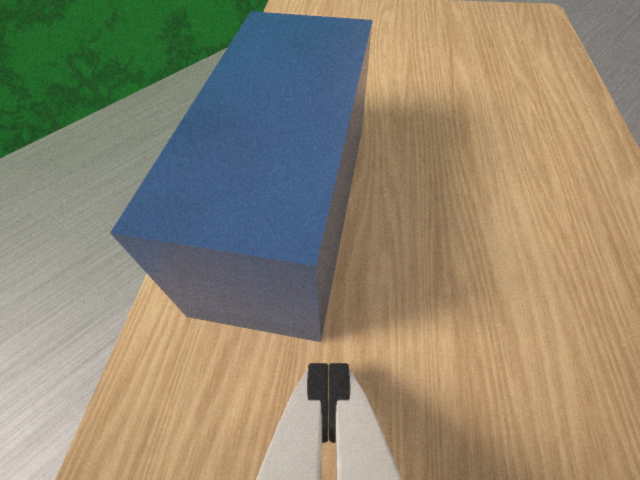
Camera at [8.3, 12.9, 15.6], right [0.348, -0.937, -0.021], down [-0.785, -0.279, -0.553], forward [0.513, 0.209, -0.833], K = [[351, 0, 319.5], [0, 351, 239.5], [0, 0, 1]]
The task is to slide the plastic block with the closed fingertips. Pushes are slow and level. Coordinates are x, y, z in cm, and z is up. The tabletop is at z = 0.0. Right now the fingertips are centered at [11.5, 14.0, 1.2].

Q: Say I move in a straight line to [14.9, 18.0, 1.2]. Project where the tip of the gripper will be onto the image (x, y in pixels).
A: [273, 267]

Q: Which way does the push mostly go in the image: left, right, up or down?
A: up

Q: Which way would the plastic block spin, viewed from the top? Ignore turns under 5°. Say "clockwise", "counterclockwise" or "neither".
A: clockwise
